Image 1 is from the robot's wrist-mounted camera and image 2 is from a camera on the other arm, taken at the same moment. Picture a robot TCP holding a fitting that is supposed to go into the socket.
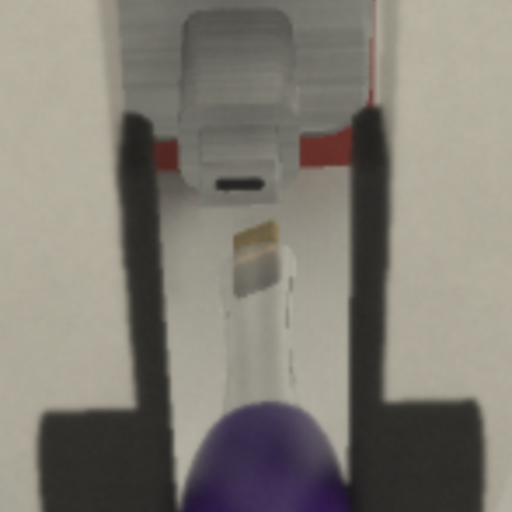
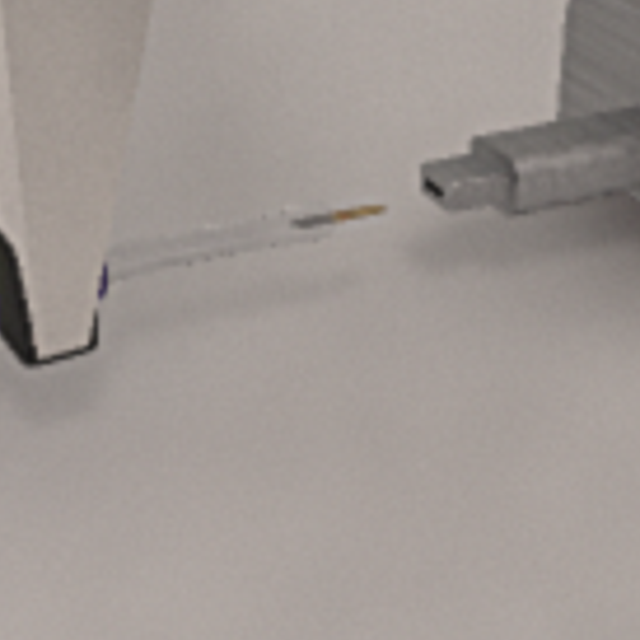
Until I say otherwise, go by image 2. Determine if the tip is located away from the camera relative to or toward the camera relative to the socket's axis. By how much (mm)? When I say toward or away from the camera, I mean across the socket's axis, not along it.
Toward, 0.9 mm
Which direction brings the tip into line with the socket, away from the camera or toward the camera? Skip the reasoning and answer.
Away
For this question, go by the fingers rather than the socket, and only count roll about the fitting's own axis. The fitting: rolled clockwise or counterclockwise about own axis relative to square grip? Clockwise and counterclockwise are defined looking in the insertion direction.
Counterclockwise
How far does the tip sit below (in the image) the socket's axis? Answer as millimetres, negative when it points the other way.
1.0
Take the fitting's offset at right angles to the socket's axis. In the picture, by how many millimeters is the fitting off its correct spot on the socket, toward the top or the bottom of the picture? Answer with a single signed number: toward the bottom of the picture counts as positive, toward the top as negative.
+1.0 mm
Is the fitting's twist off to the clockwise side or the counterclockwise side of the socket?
counterclockwise
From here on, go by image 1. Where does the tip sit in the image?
(255, 231)
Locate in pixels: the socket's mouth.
(239, 185)
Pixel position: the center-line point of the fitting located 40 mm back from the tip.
(261, 472)
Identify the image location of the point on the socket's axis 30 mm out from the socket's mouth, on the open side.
(241, 342)
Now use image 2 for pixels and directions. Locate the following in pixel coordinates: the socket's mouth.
(433, 188)
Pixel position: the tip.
(377, 208)
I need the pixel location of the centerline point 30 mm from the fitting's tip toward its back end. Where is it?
(148, 255)
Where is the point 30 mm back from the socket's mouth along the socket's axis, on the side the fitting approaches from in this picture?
(213, 233)
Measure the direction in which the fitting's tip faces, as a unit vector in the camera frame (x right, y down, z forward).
[0.84, -0.09, 0.54]
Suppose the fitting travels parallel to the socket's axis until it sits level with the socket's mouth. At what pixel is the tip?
(438, 195)
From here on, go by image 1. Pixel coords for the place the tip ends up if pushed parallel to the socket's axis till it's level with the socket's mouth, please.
(254, 189)
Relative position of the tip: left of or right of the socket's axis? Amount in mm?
Right, 1.3 mm
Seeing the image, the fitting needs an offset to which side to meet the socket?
The left
